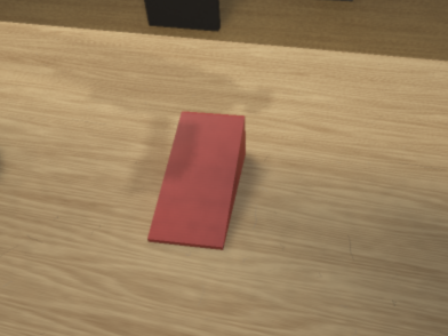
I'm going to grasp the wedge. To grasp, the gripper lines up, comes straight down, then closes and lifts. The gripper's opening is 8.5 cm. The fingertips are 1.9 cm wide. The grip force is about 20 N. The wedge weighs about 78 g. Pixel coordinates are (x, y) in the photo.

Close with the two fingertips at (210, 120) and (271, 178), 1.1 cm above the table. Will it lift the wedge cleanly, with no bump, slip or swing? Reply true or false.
false
